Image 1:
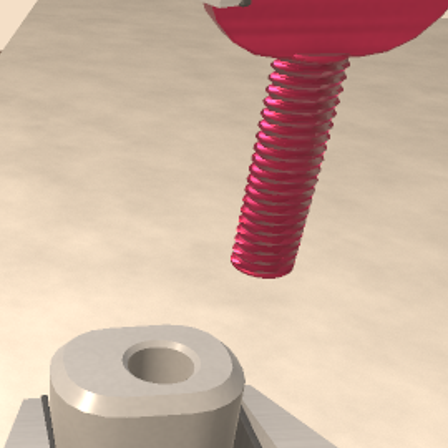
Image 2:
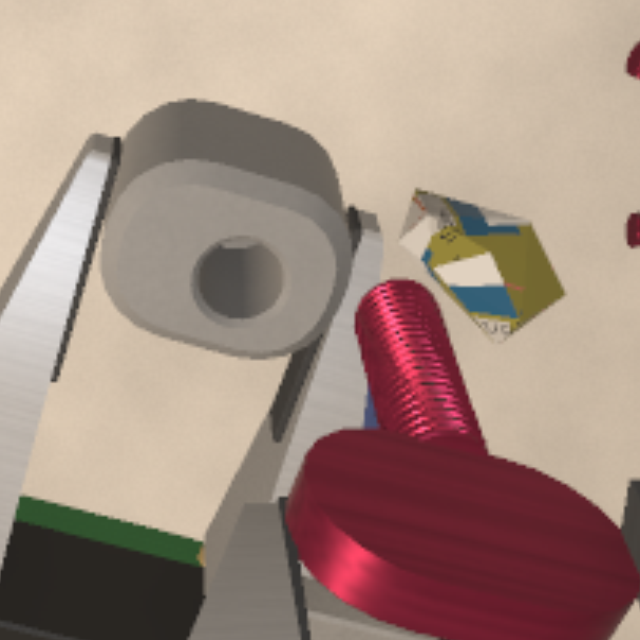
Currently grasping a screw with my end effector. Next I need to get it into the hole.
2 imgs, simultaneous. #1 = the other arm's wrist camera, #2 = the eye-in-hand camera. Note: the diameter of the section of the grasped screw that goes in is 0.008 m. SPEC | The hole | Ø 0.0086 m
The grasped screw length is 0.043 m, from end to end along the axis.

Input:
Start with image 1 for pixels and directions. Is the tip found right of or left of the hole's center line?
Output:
right

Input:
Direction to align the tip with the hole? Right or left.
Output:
left

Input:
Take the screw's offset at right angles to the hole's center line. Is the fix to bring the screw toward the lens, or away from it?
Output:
Toward the lens, 9.4 mm.

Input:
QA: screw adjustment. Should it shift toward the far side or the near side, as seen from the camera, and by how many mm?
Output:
Near side, 9.4 mm

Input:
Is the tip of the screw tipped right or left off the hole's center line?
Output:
left

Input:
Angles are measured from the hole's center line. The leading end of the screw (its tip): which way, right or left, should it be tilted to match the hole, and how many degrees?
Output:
Right, 2.7°
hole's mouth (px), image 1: (161,361)
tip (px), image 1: (261,264)
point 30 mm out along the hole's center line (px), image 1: (185,126)
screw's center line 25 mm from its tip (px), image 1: (312,53)
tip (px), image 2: (396,315)
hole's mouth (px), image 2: (241,283)
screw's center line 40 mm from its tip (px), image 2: (475,590)
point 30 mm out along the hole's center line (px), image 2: (249,441)
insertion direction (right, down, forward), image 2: [0.04, -0.58, 0.82]
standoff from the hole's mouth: 10.1 mm
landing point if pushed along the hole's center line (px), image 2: (384,268)
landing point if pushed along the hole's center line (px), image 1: (248,331)

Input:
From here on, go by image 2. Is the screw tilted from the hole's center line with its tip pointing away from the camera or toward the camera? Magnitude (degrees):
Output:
toward, 2.4°

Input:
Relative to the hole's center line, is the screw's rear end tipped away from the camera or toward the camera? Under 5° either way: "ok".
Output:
ok
